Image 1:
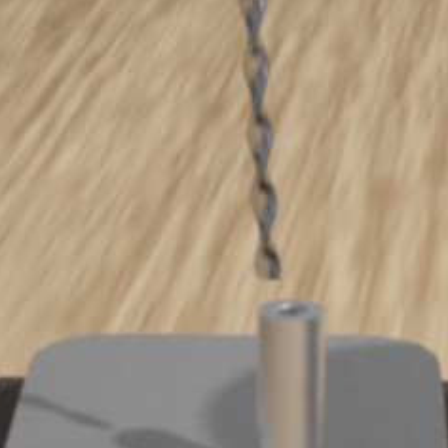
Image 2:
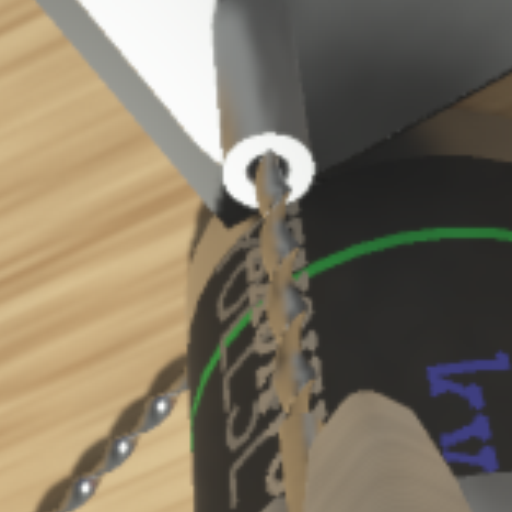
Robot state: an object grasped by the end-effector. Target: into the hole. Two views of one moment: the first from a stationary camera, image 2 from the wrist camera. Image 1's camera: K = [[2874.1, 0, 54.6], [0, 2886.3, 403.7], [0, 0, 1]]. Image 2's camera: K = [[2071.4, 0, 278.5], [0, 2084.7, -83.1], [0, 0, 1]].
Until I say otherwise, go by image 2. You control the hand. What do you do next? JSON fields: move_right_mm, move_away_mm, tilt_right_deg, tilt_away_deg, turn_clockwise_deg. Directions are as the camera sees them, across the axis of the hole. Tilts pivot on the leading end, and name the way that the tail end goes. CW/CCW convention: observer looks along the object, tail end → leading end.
{"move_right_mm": -0.3, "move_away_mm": 3.1, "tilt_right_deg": 0, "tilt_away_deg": 4, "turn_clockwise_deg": 0}
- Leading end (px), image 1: (267, 278)
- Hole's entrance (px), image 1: (290, 309)
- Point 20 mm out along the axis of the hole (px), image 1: (291, 138)
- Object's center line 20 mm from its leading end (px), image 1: (258, 105)
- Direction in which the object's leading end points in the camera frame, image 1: [0.08, 0.94, 0.32]
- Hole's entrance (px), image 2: (268, 171)
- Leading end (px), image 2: (270, 164)
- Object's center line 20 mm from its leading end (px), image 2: (288, 315)
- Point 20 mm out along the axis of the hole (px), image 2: (286, 332)
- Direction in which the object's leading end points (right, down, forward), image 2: [-0.07, -0.45, 0.89]
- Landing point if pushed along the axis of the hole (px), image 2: (268, 141)
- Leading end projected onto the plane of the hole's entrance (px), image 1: (267, 304)
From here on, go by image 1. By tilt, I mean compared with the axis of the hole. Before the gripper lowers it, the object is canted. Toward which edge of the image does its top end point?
Left
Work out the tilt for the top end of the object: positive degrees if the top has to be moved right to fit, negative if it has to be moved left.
+3°
